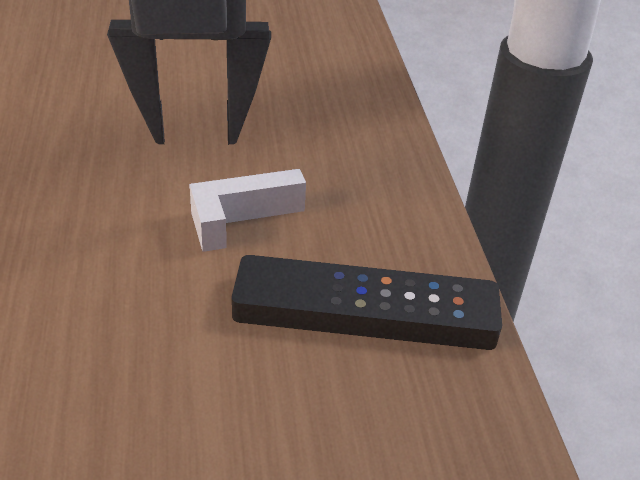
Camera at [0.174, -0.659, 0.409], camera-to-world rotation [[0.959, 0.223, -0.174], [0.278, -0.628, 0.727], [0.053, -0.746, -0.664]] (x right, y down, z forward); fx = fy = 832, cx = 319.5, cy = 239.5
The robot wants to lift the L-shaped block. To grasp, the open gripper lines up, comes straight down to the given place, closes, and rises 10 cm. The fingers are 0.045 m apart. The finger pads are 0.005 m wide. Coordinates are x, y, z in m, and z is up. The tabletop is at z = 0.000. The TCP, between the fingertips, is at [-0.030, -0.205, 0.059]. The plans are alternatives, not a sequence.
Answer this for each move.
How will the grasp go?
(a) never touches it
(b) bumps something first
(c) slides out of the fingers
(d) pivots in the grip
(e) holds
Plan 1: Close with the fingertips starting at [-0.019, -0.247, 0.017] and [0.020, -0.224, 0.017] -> e
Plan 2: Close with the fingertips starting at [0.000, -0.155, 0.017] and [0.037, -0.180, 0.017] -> b
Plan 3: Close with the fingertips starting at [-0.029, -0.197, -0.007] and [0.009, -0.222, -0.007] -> b
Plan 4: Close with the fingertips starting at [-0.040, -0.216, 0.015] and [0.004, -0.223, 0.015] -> e
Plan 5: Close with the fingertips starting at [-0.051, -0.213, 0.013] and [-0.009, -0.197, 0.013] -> b
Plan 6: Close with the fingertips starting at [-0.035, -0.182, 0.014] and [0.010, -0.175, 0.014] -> a
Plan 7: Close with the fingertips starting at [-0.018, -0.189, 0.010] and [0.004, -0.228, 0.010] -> e
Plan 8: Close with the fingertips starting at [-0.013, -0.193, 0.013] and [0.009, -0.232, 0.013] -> e
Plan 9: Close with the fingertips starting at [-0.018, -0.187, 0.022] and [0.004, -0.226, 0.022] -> e
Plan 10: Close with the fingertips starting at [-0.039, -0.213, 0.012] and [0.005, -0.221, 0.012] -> e
